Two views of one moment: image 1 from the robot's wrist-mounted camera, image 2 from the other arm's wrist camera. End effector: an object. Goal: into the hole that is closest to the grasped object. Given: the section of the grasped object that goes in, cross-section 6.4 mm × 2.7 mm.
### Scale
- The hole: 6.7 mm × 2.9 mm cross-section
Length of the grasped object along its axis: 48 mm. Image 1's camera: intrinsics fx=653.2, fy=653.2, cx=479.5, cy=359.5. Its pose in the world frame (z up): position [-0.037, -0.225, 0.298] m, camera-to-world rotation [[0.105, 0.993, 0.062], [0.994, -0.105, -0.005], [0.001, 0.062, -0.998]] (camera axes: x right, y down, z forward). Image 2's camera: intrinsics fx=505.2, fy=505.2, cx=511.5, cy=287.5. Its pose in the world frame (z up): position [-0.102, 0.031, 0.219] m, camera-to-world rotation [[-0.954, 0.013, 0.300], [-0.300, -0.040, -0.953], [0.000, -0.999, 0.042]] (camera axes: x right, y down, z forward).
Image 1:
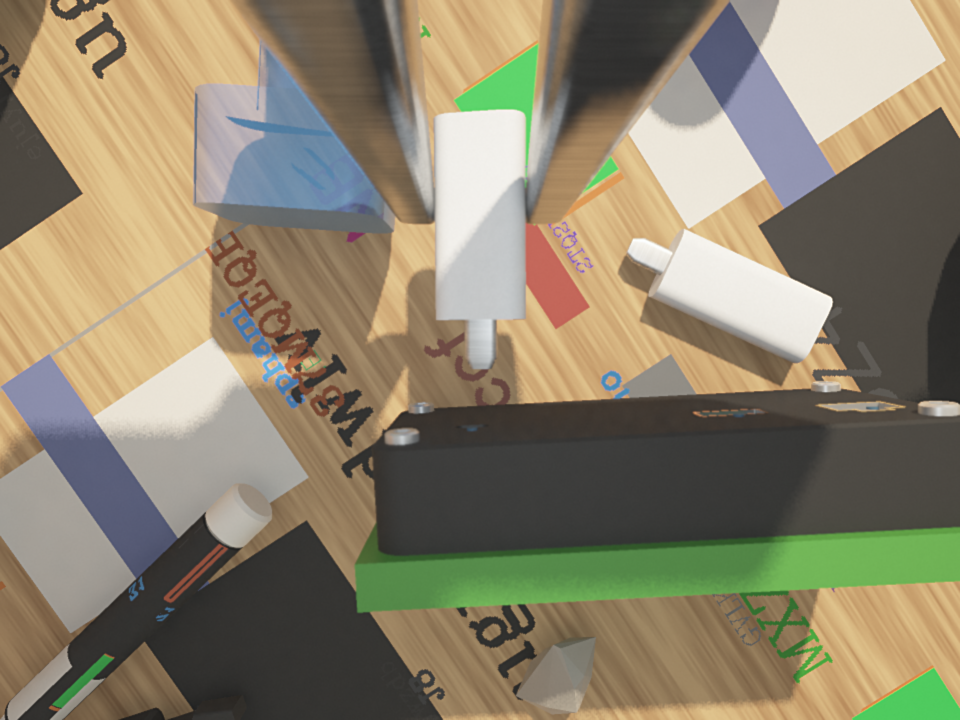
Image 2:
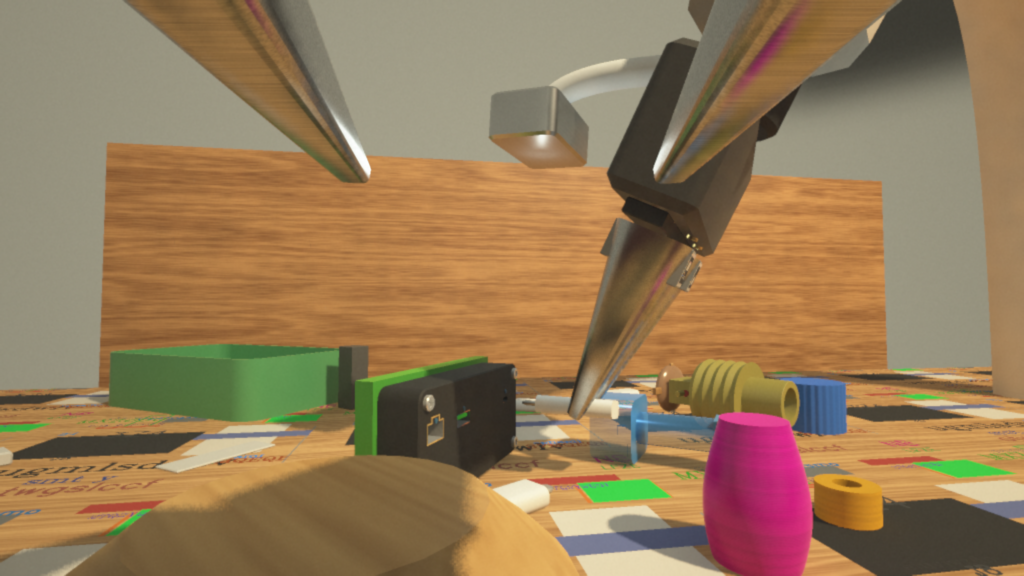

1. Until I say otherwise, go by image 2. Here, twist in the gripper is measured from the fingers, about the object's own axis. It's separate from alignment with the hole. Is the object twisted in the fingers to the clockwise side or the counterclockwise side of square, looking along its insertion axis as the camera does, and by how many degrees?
the clockwise side, 10 degrees
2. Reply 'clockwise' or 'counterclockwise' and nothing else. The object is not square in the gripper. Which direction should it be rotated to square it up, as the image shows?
counterclockwise
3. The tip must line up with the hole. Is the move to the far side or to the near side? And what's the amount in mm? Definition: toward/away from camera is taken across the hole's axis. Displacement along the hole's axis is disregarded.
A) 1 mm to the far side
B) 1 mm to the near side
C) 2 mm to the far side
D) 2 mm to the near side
C
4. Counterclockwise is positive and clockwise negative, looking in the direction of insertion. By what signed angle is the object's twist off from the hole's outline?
-10°
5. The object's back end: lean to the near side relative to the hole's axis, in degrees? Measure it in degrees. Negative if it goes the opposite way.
3
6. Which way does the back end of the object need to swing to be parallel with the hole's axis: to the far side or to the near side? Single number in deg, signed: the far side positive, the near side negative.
3
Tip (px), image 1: (481, 368)
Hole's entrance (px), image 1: (472, 426)
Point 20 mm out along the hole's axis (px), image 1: (466, 324)
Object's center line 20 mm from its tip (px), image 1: (480, 266)
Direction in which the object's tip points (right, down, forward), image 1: [0.01, 1.00, 0.06]
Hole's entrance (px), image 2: (505, 399)
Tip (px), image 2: (523, 402)
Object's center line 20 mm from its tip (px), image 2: (560, 405)
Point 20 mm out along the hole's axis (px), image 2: (540, 401)
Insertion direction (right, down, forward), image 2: [-0.94, 0.01, 0.35]
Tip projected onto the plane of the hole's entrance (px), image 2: (503, 400)
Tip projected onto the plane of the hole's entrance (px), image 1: (484, 425)
